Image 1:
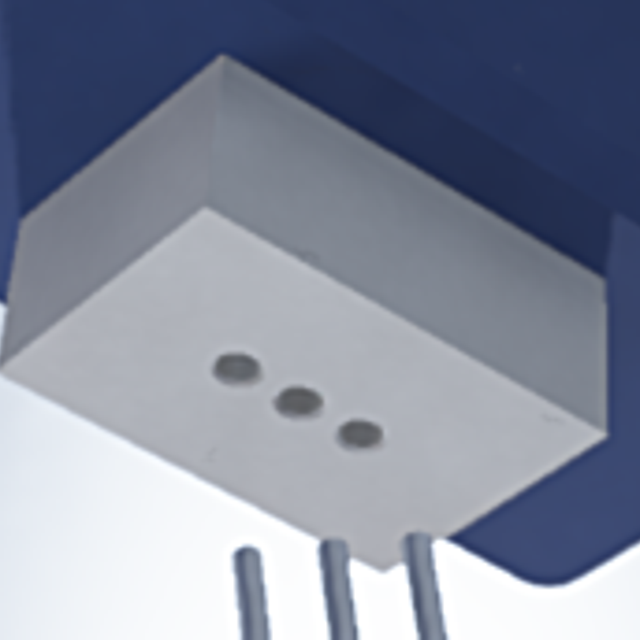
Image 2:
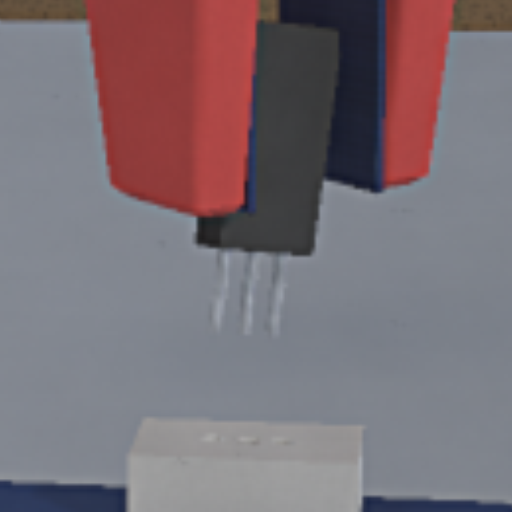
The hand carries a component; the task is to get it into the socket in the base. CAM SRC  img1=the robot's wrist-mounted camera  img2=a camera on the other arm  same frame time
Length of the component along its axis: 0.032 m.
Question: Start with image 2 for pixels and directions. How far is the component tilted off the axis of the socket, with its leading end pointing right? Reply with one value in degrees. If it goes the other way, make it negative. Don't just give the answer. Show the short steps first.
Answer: Leading end at [242, 334]
30 mm back along its center line: [280, 44]
If it were straight, that would be at [249, 45]
The difference has a component of 31.7 px right
At about 10.12 px/mm, that's 31.7 / 10.12 = 3.1 mm
Its tail end leans asin(3.1 / 30) = 6° that way, so its leading end points left
Answer: -6
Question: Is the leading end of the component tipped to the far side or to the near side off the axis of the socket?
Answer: near side
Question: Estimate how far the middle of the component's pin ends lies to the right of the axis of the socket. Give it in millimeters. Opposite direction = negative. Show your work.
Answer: Leading end at [242, 334], socket at [247, 440]
Gap along the axis ≈ 10.1 mm
Pushed straight in, it lands at [240, 429]
Its miss has a component of 7.1 px left
Scale that way ≈ 9.93 px/mm
Offset = 7.1 / 9.93 = 0.7 mm
Answer: -0.7
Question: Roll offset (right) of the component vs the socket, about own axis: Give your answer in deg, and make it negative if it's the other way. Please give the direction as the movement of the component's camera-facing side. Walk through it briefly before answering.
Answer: Across its leading end, its midline runs from [209, 332] to [276, 336]
Matched to the socket, that would run from [202, 329] to [283, 339]
So it's rolled about 38° right
Answer: 38
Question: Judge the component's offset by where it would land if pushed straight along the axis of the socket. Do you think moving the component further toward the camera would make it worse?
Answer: No
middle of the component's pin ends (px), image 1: [331, 548]
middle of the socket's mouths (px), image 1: [300, 403]
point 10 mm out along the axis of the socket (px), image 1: [284, 597]
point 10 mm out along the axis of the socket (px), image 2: [249, 345]
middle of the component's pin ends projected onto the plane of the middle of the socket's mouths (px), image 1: [344, 350]
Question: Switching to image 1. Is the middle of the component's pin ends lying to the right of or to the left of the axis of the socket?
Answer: right
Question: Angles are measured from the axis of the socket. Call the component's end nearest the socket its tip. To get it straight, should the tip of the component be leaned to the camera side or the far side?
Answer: Lean it 4° to the camera side.
